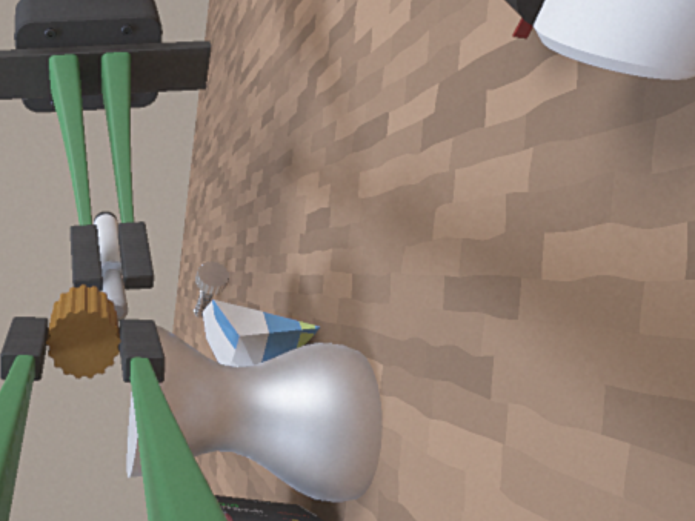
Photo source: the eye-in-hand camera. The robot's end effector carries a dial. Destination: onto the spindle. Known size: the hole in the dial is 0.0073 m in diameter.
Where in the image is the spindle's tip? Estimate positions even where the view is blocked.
(116, 311)
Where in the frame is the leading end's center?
(84, 316)
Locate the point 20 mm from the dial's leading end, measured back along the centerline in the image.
(83, 342)
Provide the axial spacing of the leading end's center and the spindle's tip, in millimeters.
2.6 mm
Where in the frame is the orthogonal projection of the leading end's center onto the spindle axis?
(116, 314)
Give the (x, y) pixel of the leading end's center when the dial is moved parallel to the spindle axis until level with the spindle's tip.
(84, 313)
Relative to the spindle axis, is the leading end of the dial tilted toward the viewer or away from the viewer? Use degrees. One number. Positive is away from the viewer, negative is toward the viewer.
0
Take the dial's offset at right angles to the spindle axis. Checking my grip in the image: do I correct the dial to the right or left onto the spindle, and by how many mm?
Right, 9.5 mm
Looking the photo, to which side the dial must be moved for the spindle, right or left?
Right
